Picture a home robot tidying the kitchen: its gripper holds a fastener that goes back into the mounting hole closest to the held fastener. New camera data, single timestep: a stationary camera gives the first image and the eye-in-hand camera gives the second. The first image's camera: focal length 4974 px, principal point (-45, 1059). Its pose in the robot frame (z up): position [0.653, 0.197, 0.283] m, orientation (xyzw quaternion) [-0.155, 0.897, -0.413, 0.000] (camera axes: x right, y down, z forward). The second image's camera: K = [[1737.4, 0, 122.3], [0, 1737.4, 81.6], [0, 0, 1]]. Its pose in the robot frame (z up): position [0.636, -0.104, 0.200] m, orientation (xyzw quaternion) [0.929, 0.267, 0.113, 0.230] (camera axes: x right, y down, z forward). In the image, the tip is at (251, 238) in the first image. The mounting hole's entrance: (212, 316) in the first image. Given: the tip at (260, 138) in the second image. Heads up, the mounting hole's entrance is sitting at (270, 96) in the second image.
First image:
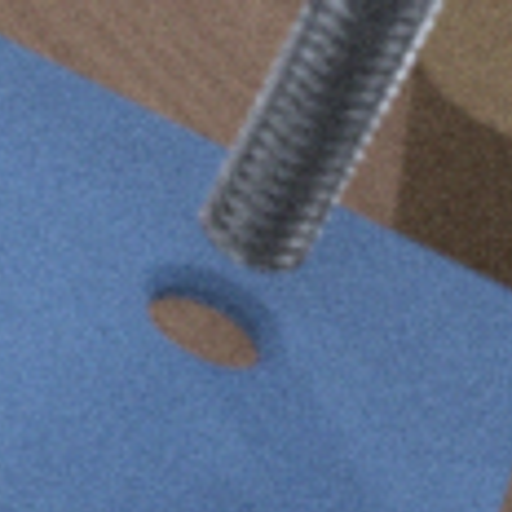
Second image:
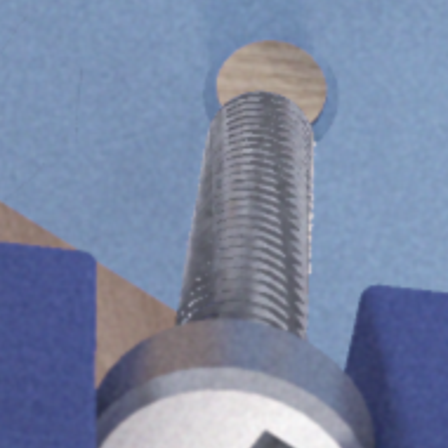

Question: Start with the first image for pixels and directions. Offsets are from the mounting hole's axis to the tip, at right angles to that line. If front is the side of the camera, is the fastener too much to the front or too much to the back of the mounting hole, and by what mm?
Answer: Too much to the back, 1.1 mm.

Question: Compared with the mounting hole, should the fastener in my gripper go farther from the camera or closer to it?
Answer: It should go closer to the camera.

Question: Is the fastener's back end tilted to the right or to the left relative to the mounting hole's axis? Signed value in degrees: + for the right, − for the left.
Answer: 0

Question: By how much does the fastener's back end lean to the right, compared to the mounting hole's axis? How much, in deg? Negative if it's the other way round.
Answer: 0
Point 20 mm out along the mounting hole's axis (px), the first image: (307, 132)
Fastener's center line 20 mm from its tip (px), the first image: (348, 50)
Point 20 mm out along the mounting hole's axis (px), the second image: (260, 183)
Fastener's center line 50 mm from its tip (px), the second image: (230, 432)
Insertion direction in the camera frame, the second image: [0.12, -0.37, 0.92]
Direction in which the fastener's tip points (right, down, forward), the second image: [0.11, -0.36, 0.93]
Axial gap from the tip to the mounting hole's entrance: 7.8 mm
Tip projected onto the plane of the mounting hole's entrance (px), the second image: (264, 105)
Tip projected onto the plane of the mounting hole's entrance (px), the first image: (214, 309)
